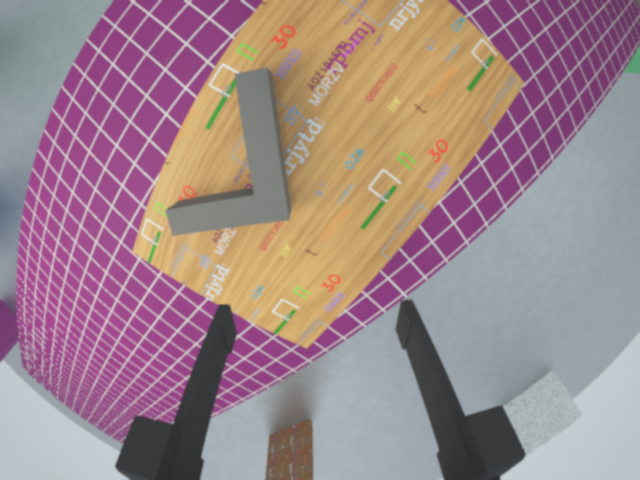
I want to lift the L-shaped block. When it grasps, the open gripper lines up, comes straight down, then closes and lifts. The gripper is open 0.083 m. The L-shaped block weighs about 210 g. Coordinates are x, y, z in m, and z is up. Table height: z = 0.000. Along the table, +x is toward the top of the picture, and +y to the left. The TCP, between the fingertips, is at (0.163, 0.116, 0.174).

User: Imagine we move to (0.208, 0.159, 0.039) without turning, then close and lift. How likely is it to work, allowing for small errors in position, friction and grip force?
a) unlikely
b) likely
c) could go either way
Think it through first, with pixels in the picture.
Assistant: Open fingertips: (219, 176) and (310, 172)
Their height above the table: 0.039 m
Way in: clear.
Between the pads: nothing. They close 0.004 m short of it.
Answer: a
